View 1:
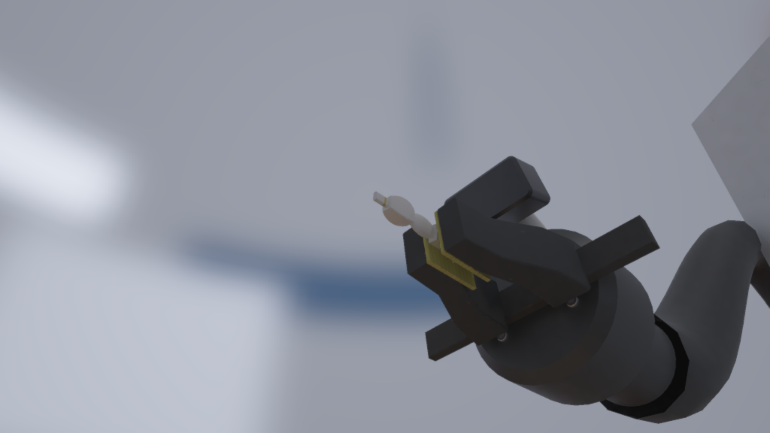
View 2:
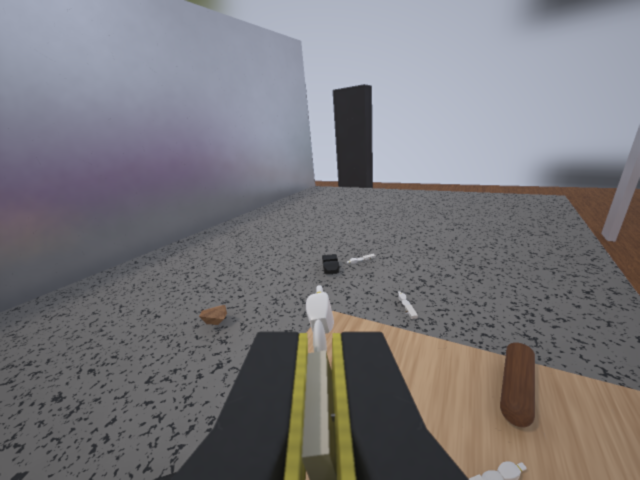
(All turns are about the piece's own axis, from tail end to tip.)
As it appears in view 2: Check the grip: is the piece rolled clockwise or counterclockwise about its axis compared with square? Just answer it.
Counterclockwise
